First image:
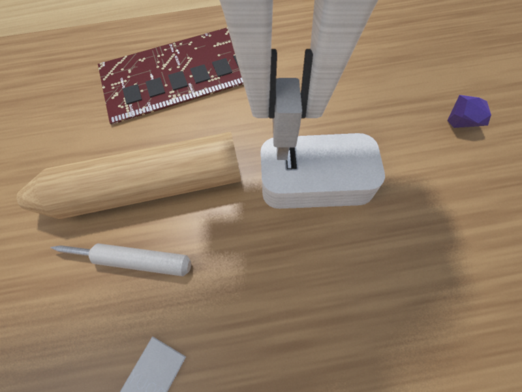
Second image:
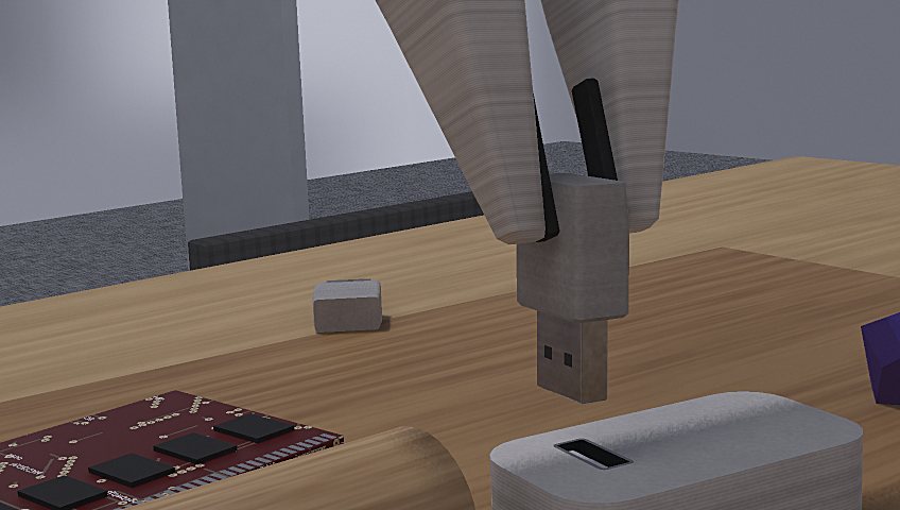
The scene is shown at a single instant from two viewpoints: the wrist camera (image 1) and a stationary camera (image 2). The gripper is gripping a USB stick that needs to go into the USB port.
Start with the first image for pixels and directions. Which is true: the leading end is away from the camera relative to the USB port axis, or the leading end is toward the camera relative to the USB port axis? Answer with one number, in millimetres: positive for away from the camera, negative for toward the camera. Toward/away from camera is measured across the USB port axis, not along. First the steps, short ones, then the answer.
The first image: leading end at (281, 148), USB port at (290, 158)
The second image: leading end at (571, 393), USB port at (592, 453)
Let g be the gap along the axis, d the offset away from the first image's camera, and s the offset to the right in the first image
s ≈ -4.4 mm
In the first image it looks 3.5 mm out along the axis: 0.55 g + 0.84 d + 0.02 s = 3.5
In the second image it looks 8.6 mm out along the axis: 0.94 g + 0.3 d + 0.15 s = 8.6
Solving: g = 10.7 mm, d = -2.8 mm
=> -2.8
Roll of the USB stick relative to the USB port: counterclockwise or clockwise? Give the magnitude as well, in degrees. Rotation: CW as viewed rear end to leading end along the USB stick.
Clockwise, 2°
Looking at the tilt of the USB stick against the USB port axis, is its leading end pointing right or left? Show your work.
Leading end at (281, 148)
30 mm back along its center line: (288, 96)
If it were straight, that would be at (284, 98)
The difference has a component of 3.3 px right
At about 2.94 px/mm, that's 3.3 / 2.94 = 1.1 mm
Its rear end leans asin(1.1 / 30) = 2° that way, so its leading end points left
=> Left
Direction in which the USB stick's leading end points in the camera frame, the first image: [0.00, 0.45, 0.89]
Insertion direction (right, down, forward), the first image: [0.04, 0.43, 0.90]
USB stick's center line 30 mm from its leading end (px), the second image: (571, 183)
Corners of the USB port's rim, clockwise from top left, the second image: (556, 445), (582, 439), (630, 462), (603, 468)
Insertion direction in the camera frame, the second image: [0.04, 0.98, 0.19]
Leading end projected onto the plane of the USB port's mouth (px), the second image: (573, 463)
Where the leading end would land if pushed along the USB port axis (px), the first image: (280, 162)
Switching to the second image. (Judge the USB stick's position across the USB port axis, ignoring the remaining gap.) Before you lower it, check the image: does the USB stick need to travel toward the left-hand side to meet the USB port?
No
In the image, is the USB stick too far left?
Yes
